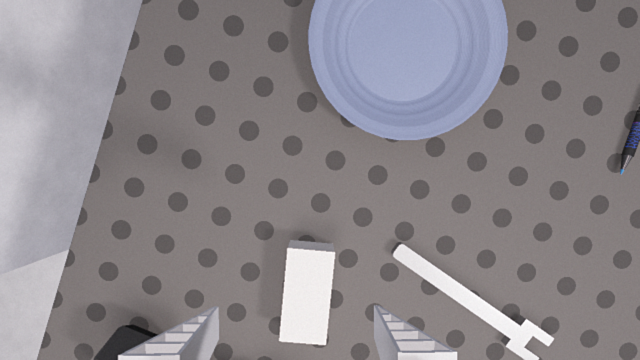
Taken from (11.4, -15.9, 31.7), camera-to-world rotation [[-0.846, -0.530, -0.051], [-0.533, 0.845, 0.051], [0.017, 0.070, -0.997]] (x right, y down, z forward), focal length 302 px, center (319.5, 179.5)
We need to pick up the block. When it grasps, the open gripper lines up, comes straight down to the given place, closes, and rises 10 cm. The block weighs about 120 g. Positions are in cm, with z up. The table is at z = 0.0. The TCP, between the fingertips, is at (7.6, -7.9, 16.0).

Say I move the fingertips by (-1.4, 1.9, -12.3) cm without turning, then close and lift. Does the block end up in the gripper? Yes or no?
No
